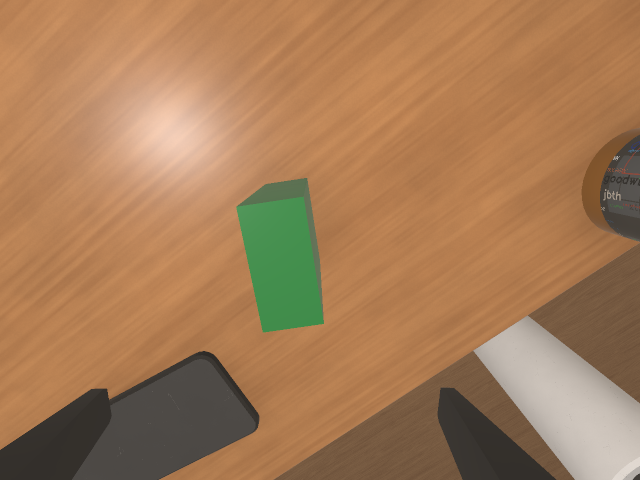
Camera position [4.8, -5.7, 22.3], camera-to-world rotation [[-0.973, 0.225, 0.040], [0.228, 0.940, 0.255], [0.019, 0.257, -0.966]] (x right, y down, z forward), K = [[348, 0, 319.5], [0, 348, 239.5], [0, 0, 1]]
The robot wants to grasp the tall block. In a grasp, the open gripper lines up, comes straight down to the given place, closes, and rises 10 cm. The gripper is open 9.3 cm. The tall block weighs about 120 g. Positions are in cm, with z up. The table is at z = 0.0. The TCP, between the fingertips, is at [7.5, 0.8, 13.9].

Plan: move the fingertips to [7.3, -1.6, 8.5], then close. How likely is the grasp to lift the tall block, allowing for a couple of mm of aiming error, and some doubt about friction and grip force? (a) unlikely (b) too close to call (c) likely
b
